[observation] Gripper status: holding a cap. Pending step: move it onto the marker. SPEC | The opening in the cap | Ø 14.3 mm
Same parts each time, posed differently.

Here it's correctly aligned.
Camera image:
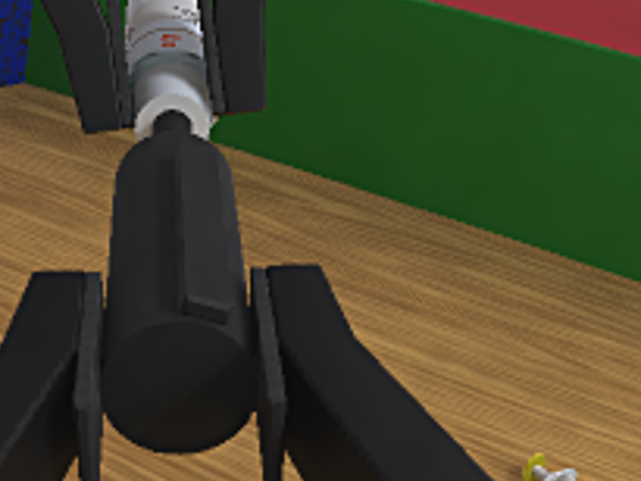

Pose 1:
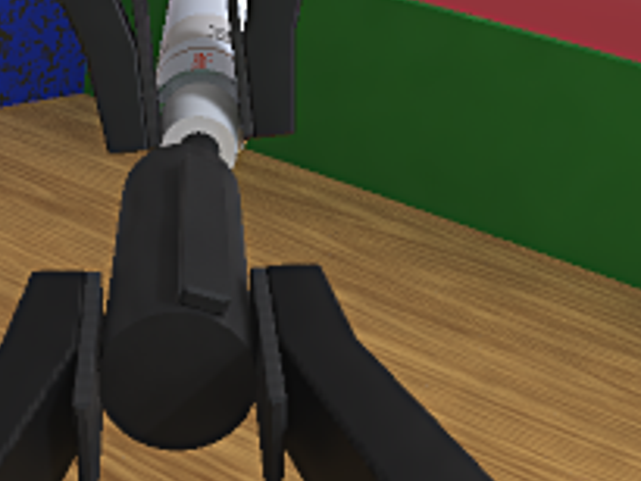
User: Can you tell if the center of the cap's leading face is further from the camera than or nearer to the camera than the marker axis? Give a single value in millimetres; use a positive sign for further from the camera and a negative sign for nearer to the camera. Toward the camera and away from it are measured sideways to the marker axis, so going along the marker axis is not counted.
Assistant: 1
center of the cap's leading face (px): [181, 198]
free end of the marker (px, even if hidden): [197, 175]
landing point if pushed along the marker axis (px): [183, 178]

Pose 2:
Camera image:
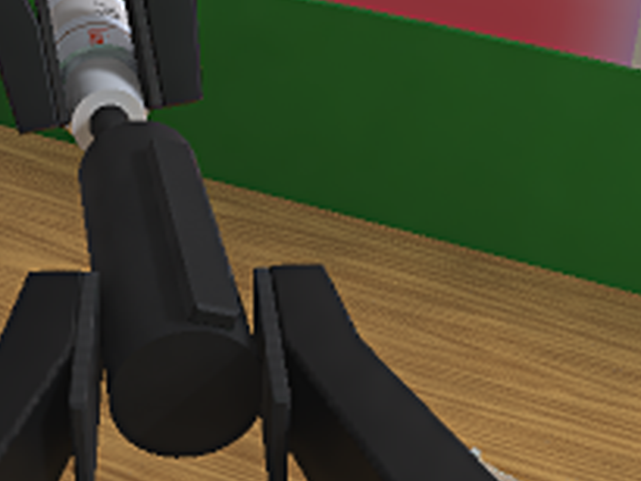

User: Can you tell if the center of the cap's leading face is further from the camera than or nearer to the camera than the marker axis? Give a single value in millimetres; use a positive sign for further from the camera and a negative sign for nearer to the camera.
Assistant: 1
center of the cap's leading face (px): [138, 173]
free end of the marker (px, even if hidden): [114, 146]
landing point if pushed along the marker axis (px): [130, 146]

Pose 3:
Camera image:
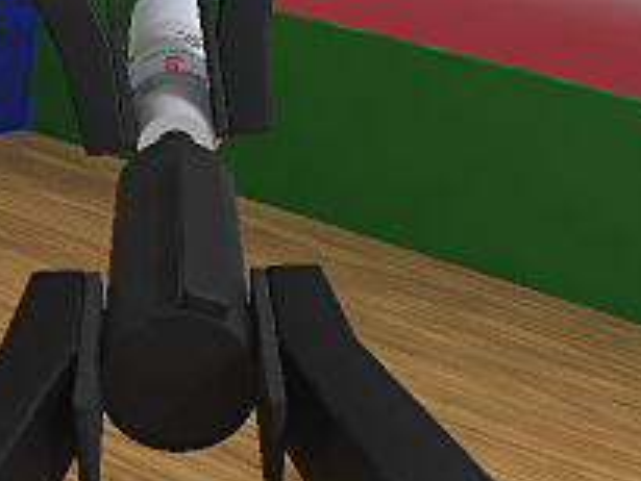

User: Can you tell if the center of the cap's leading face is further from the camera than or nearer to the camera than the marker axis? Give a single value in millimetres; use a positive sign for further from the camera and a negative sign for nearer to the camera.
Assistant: 0
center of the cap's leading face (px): [175, 194]
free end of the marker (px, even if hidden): [176, 170]
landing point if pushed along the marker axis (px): [174, 170]

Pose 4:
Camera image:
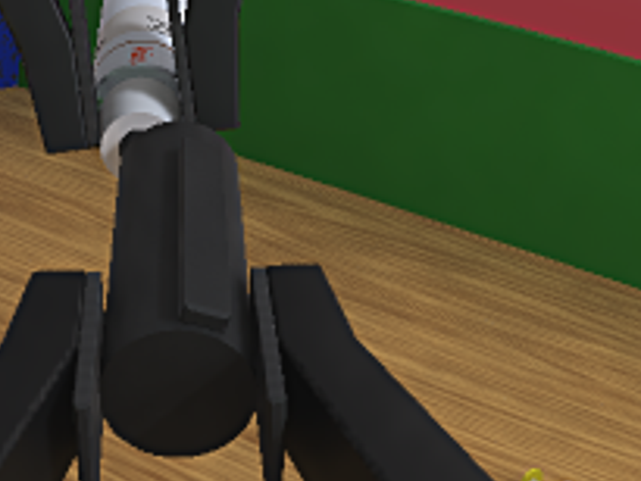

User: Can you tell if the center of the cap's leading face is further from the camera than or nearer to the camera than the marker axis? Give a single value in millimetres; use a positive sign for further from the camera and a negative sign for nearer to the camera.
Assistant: 0
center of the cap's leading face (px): [178, 173]
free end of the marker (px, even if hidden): [139, 174]
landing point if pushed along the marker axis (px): [178, 172]

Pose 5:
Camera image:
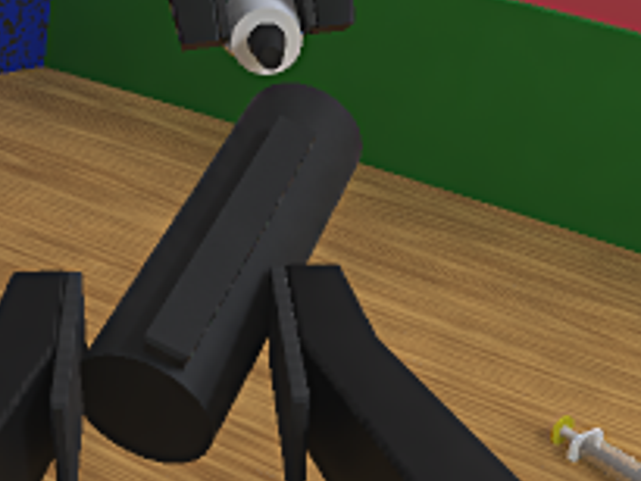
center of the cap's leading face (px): [303, 133]
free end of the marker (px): [271, 58]
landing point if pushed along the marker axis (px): [281, 57]

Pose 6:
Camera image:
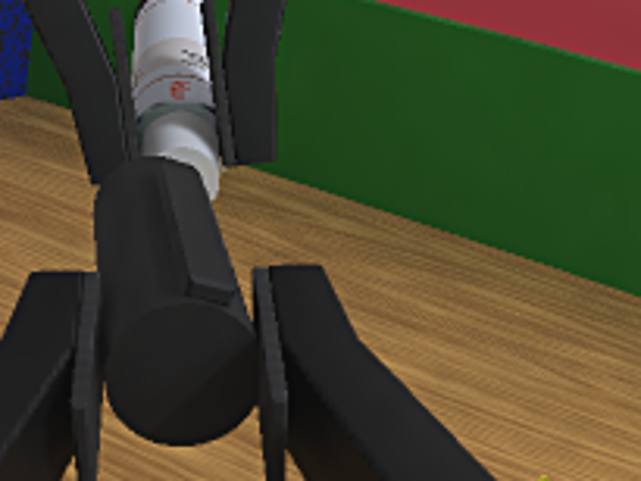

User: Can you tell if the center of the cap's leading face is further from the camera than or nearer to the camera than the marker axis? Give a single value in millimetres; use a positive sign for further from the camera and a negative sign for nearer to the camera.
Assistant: -2
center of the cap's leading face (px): [151, 211]
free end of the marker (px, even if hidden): [182, 207]
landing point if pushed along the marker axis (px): [152, 192]

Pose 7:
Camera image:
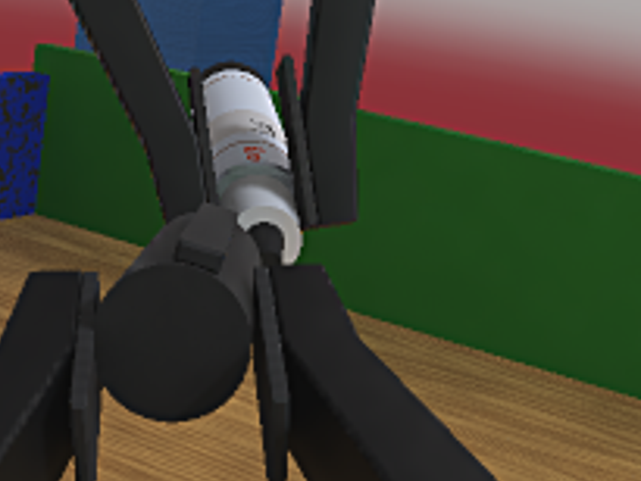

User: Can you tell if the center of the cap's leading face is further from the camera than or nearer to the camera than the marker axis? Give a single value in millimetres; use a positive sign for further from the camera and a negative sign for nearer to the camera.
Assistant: -2
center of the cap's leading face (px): [203, 269]
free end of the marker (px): [268, 263]
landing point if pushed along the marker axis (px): [202, 263]
